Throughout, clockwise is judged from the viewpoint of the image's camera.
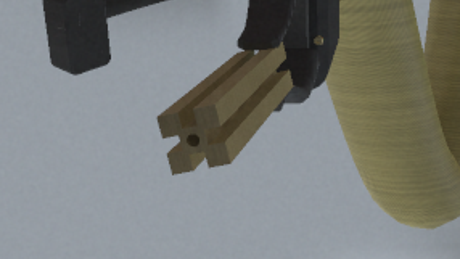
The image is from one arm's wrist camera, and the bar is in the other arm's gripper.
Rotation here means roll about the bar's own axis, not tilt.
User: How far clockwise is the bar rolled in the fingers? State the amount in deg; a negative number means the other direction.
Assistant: -13

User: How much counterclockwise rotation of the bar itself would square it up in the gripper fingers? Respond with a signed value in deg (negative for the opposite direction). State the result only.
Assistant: -13
